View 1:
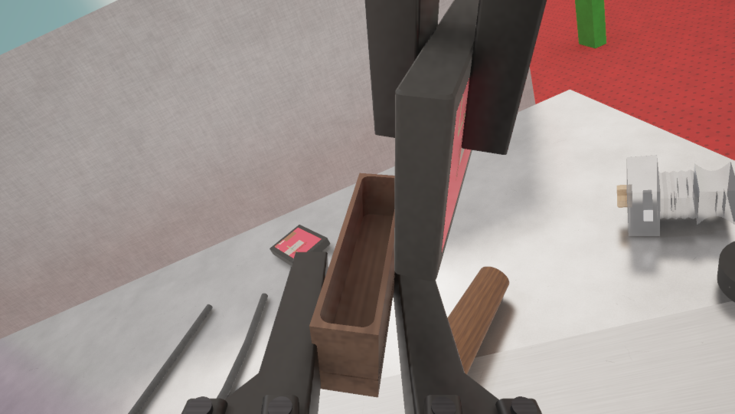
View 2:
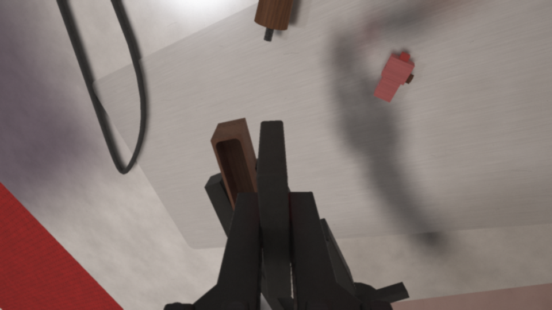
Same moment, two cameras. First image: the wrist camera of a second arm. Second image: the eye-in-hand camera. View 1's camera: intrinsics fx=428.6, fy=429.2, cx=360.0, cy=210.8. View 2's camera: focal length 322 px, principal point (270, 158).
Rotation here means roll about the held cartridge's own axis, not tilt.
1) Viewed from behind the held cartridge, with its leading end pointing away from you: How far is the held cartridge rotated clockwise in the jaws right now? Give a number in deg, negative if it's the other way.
-2
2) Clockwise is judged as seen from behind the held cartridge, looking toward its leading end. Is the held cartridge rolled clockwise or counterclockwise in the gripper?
Counterclockwise
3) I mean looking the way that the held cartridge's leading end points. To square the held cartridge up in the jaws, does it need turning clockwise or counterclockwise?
Clockwise
